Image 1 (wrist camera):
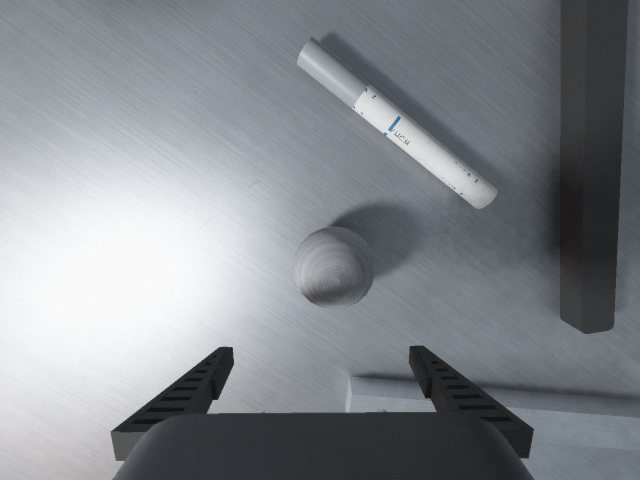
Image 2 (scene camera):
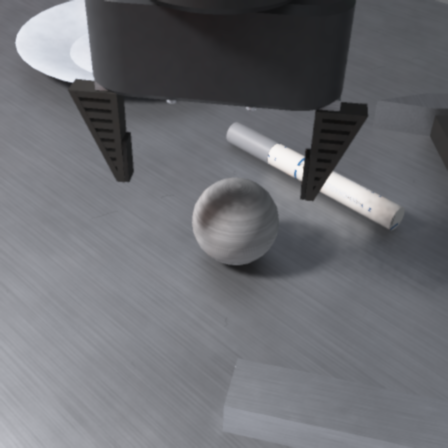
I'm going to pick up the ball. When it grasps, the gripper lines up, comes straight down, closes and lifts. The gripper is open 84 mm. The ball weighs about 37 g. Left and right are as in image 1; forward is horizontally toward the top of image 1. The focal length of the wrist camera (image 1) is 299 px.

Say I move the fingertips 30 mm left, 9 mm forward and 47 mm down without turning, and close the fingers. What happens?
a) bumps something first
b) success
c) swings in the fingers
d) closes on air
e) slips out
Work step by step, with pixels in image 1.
Open fingertips: (205, 297) and (339, 296)
Their height above the table: 22 mm
Way in: a finger hits the ball at (343, 304).
Answer: a
